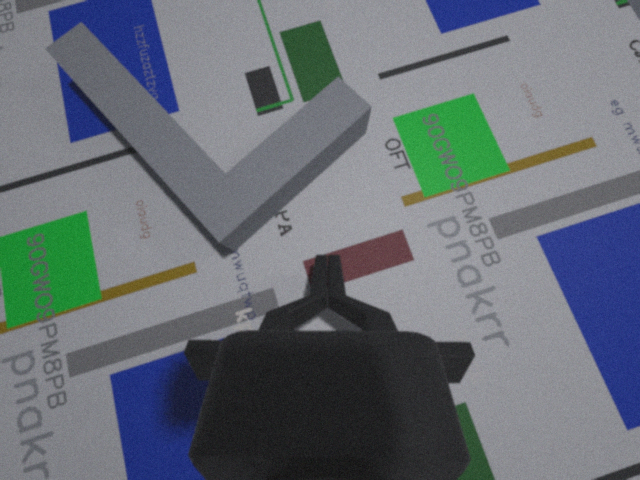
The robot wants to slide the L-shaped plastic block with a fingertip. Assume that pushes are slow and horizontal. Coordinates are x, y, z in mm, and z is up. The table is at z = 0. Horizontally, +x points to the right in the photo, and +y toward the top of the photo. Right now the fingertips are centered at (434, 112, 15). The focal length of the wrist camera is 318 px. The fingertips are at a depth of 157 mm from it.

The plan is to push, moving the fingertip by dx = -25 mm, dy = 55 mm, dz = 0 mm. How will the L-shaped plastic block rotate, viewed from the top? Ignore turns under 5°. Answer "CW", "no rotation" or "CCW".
CCW

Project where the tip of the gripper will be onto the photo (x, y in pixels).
(279, 160)

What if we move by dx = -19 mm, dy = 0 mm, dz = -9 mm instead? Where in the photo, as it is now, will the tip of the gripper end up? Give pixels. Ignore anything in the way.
(291, 264)
